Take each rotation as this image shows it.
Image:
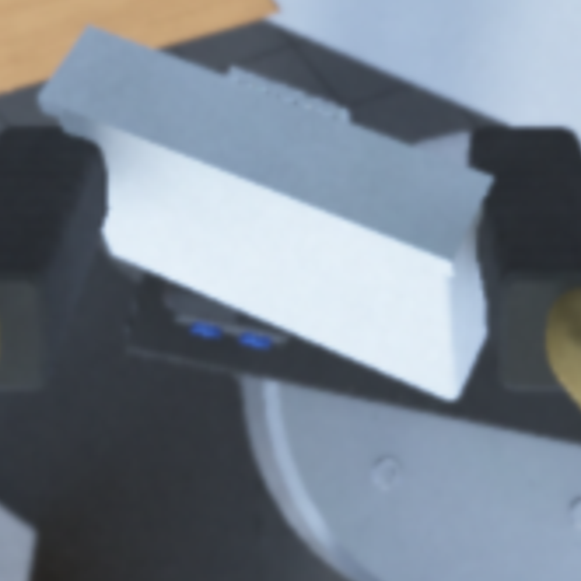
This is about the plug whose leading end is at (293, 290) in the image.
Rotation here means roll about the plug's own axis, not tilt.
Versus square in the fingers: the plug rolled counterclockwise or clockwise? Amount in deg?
26° clockwise

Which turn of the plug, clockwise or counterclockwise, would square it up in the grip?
counterclockwise

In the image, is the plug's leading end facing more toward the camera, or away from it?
away
